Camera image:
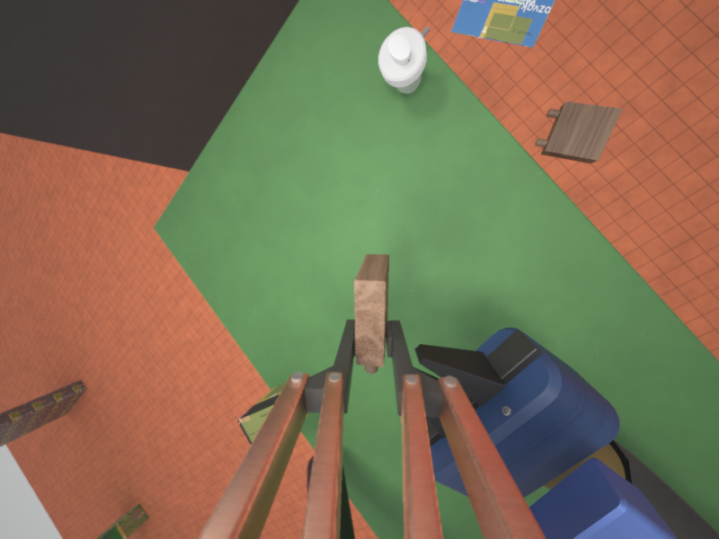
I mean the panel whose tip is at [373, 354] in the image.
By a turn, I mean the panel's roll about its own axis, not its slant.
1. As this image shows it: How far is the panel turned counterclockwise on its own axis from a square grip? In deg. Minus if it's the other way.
-5

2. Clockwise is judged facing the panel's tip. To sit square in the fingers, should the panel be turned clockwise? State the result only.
yes

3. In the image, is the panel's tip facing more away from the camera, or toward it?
away
